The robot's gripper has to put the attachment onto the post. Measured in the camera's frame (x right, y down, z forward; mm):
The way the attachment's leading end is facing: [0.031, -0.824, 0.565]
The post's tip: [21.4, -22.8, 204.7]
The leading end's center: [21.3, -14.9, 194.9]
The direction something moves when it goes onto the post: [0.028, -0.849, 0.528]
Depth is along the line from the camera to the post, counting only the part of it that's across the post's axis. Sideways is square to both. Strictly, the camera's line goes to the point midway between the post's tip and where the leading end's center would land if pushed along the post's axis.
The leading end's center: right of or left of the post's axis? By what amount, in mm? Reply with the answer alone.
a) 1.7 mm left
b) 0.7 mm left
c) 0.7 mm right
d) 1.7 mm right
c
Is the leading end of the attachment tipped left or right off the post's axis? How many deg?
0°
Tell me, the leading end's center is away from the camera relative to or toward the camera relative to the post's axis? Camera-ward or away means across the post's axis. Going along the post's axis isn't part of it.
Toward
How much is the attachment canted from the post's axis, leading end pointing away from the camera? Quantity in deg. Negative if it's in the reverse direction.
+3
